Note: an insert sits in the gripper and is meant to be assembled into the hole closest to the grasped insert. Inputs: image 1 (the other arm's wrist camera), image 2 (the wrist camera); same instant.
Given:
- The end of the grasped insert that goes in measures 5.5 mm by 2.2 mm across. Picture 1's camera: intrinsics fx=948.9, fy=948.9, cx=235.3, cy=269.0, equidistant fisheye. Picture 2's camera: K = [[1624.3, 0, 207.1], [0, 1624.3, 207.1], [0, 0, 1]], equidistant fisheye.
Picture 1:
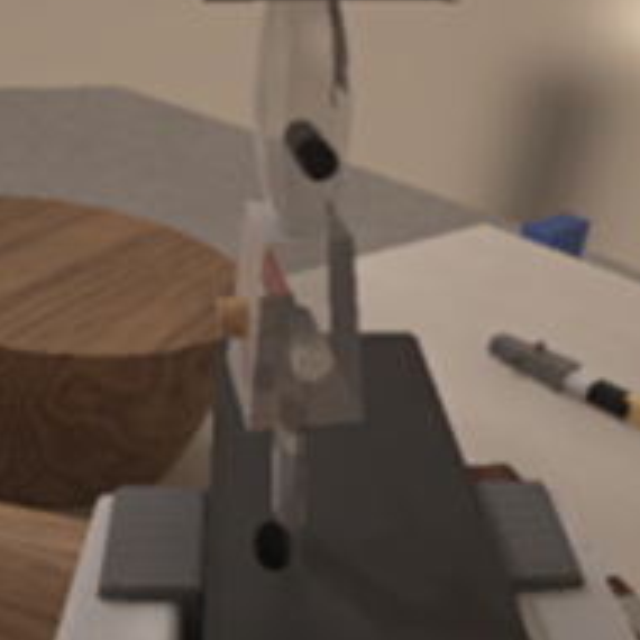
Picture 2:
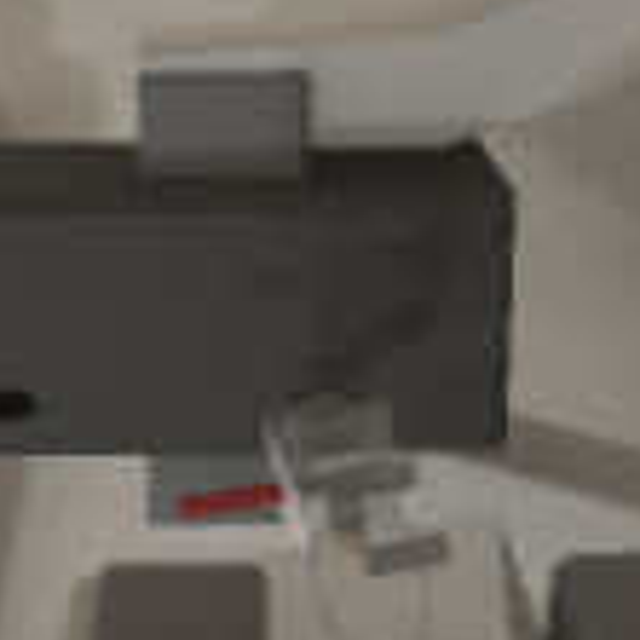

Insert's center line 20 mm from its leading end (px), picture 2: (347, 502)
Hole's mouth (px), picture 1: (273, 545)
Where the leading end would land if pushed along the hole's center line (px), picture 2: (316, 392)
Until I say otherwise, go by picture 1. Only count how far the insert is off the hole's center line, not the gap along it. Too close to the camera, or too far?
Too far.
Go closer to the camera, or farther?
Closer.
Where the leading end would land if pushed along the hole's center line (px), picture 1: (286, 539)
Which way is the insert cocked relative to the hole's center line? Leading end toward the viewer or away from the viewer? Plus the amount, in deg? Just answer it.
3.4° away
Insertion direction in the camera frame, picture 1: [0.00, 0.93, 0.37]
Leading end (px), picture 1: (287, 509)
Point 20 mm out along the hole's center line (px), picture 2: (339, 500)
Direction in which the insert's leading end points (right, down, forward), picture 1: [0.00, 0.91, 0.42]
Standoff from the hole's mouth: 3 mm
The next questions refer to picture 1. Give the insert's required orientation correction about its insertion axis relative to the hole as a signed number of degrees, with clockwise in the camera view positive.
8.8°
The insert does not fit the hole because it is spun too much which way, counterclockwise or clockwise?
counterclockwise
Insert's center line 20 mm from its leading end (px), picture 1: (296, 276)
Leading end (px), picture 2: (318, 405)
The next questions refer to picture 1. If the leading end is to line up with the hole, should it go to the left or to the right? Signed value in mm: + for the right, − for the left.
-1
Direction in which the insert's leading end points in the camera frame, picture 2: [-0.04, -0.24, 0.97]
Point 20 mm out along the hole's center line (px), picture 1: (278, 313)
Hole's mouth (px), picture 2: (325, 404)
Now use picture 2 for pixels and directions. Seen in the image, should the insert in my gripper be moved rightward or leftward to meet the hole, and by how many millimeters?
Rightward, 1 mm
